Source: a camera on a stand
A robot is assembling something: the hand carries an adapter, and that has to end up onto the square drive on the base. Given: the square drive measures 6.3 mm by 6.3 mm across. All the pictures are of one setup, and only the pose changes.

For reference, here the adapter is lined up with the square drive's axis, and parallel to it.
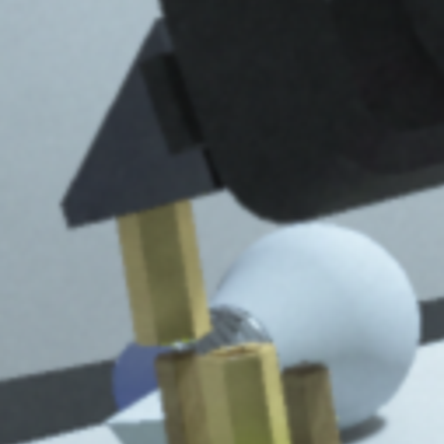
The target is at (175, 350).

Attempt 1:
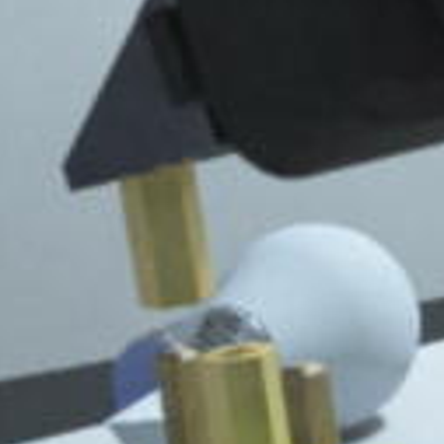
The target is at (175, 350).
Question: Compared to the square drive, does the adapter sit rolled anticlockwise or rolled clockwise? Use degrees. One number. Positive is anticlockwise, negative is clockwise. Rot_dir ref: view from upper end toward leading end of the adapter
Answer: 0
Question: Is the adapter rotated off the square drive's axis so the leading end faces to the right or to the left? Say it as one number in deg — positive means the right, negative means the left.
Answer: 1
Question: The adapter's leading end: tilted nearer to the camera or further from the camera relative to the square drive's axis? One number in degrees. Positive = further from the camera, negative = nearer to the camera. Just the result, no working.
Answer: 1

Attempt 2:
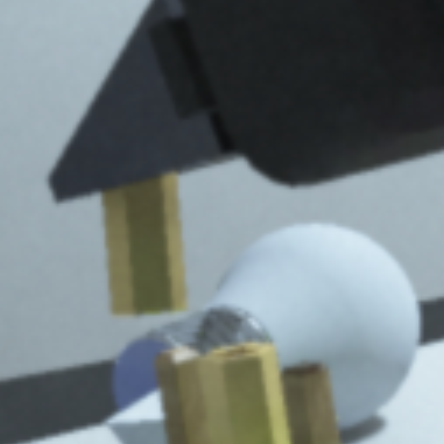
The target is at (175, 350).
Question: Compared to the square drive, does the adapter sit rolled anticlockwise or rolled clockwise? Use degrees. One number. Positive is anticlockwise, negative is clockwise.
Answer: 2
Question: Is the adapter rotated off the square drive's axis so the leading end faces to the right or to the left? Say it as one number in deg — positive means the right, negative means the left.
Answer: -4
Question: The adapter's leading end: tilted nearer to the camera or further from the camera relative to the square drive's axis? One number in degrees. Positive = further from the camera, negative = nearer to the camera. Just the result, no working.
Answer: -8

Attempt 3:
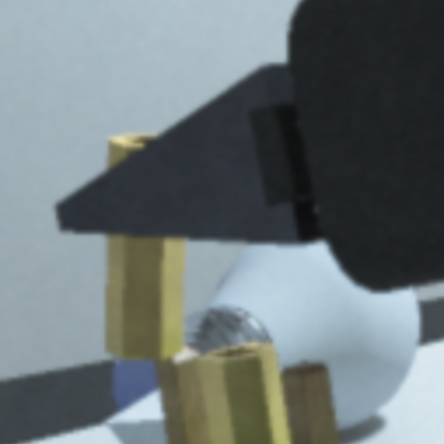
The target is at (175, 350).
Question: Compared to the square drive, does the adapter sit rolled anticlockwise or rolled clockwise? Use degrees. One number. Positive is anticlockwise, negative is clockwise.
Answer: -9
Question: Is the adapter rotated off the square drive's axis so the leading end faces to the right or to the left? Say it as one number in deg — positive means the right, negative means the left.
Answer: -10
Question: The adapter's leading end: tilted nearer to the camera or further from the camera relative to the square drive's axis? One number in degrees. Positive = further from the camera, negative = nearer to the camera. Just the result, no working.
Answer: 4

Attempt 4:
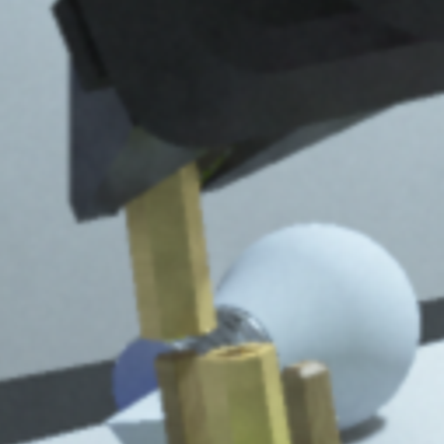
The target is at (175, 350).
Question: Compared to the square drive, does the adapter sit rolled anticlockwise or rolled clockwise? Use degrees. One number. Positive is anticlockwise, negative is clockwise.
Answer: -1
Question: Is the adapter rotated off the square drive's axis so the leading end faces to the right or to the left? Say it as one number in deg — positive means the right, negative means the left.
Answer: -2
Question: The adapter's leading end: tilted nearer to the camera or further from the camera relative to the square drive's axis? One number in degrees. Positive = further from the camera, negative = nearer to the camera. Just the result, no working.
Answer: -1

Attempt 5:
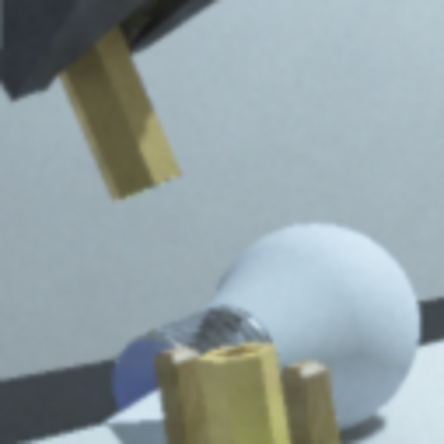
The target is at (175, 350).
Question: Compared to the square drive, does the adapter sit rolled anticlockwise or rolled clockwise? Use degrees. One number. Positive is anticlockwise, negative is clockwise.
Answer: -20
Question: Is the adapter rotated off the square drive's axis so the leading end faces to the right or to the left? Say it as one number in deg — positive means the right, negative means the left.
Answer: 14
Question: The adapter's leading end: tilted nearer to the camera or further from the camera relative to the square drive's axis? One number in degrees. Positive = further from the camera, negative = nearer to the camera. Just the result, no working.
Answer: -5

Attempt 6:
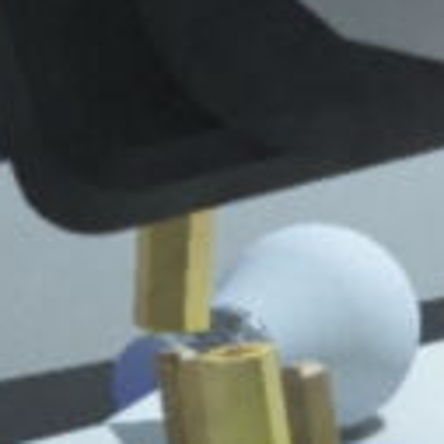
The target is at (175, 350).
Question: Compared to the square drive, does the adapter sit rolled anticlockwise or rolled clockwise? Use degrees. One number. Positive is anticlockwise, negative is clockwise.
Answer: -16
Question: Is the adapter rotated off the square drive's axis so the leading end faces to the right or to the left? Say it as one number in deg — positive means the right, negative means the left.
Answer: -12

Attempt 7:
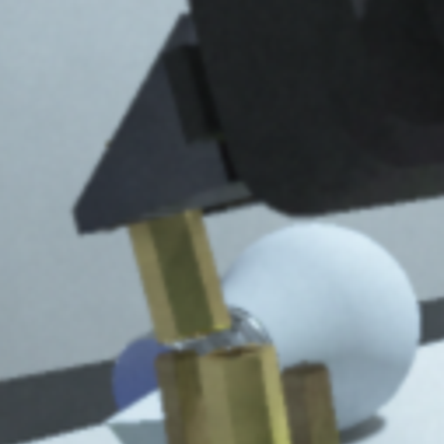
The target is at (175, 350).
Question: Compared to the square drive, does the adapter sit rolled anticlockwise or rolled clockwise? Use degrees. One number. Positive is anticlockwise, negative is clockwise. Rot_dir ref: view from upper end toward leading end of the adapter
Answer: 0
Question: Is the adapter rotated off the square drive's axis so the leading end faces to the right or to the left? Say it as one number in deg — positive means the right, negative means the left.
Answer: 6
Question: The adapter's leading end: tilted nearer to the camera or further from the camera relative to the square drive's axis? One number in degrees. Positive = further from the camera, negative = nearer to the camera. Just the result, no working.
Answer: -15
